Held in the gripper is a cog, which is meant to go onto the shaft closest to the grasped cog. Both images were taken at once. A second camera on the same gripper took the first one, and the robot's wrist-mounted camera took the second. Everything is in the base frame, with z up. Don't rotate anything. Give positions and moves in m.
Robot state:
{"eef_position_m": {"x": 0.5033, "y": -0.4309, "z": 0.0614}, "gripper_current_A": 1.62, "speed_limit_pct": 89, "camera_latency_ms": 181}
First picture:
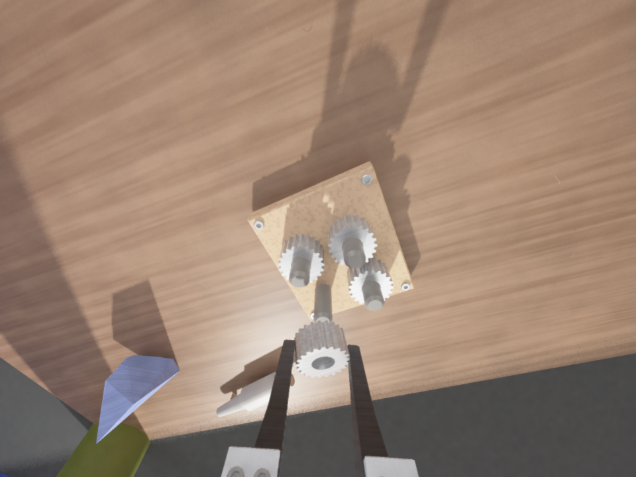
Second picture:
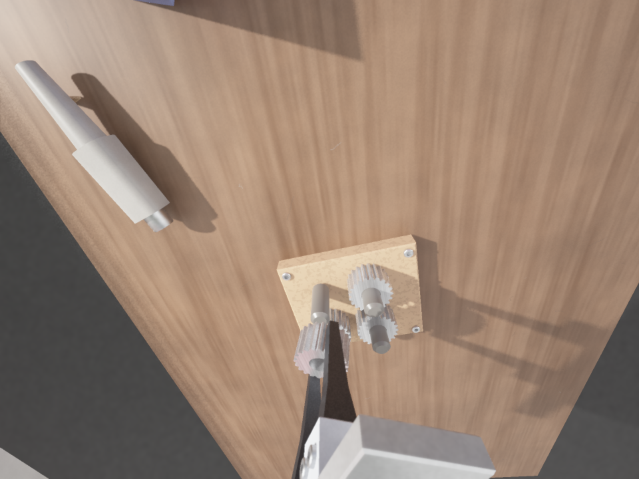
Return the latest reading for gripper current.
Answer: 1.62 A
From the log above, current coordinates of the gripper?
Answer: {"x": 0.5033, "y": -0.4309, "z": 0.0614}
